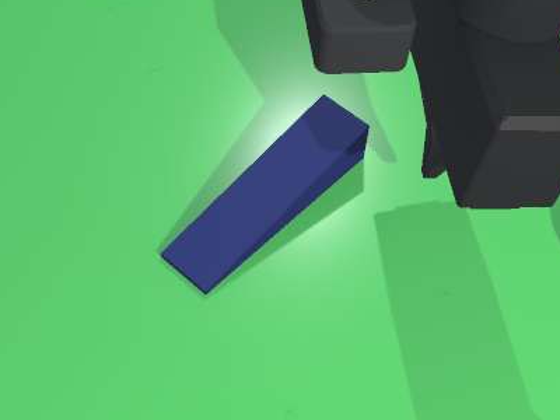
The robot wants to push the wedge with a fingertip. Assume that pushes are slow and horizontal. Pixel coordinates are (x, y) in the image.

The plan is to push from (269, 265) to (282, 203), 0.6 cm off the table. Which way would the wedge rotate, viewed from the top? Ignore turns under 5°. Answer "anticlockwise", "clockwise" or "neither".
clockwise
